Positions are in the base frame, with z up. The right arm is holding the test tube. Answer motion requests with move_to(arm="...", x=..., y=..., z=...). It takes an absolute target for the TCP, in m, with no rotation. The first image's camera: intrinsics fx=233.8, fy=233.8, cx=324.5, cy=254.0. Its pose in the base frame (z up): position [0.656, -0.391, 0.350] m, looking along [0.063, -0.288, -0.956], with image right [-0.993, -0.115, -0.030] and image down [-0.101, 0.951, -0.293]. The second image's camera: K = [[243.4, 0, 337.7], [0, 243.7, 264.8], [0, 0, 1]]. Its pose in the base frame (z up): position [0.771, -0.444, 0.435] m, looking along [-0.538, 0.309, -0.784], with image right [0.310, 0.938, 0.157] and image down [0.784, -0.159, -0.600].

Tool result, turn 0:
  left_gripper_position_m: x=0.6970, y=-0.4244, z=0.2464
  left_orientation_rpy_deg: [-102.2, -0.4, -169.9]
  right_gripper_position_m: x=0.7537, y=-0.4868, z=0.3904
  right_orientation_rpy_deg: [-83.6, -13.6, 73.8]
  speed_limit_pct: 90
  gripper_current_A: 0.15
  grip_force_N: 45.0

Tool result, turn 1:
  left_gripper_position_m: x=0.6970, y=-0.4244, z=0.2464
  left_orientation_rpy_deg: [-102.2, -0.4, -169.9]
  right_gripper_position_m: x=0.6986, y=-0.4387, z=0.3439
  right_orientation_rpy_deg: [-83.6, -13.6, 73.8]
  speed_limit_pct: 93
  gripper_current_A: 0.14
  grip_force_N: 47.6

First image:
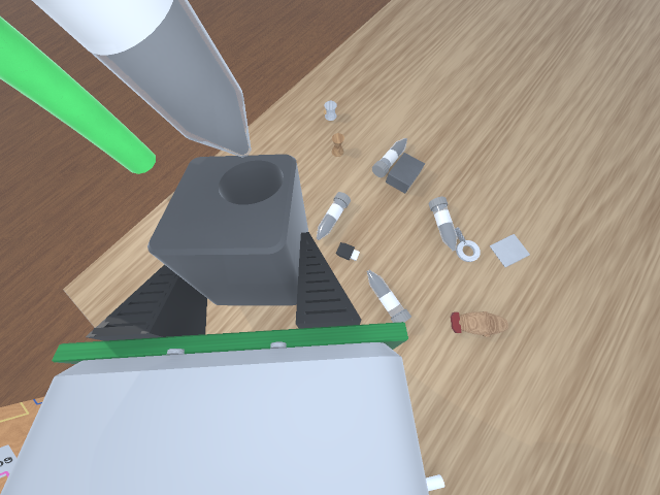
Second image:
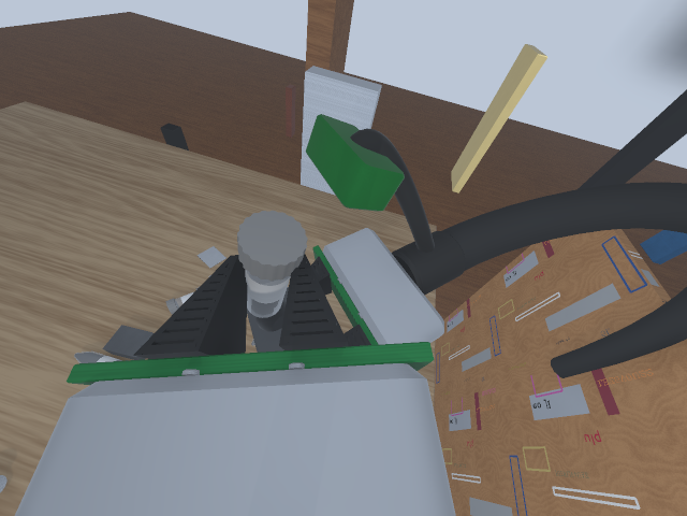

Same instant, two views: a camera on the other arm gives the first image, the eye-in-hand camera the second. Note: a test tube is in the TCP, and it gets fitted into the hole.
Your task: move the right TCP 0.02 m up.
move_to(arm="right", x=0.6986, y=-0.4387, z=0.3639)
